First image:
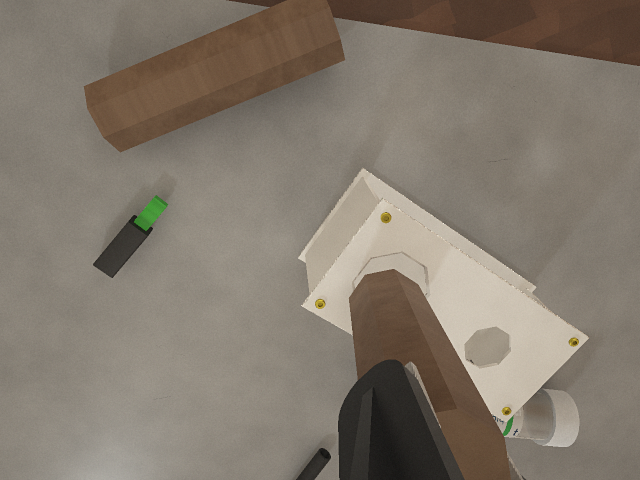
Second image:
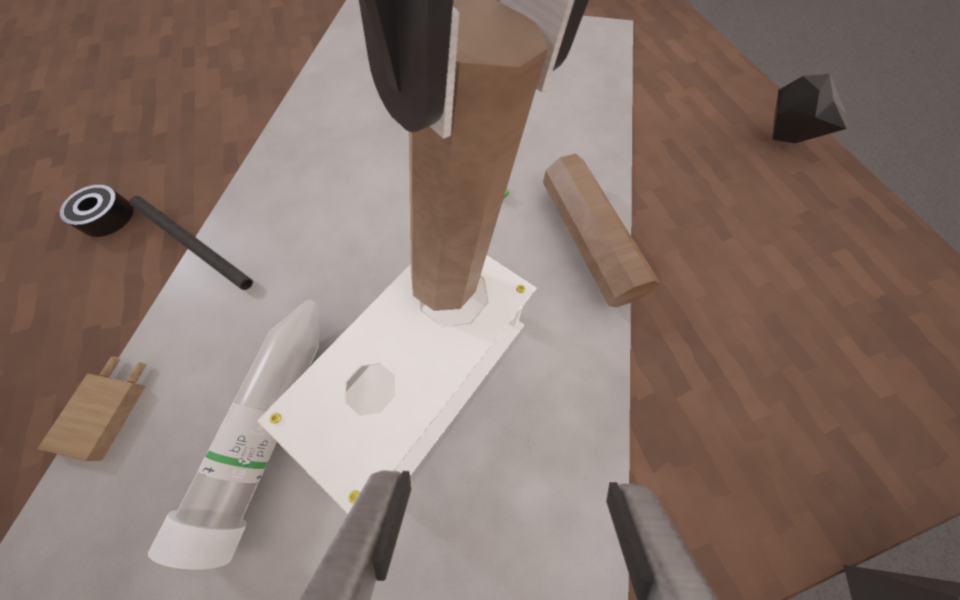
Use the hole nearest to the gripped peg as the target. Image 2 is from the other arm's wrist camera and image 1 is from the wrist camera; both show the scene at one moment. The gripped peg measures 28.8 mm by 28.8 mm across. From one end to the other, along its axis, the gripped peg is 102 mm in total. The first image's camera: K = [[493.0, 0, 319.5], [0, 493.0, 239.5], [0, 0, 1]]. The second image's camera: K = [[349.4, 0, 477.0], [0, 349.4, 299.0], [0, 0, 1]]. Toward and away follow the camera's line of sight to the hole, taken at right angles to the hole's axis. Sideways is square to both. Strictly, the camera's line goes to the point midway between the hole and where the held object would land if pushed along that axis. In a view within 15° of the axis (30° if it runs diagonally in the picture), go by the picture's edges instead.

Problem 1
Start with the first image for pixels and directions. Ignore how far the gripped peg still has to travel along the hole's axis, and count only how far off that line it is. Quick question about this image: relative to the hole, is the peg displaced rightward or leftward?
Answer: It's displaced leftward.
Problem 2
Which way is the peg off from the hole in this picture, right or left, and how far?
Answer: Left, 4.7 mm
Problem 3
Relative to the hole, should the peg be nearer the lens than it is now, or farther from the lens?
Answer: Nearer
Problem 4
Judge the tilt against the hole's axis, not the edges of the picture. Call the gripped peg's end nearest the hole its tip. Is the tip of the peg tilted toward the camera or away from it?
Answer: away
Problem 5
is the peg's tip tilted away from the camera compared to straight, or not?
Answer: yes
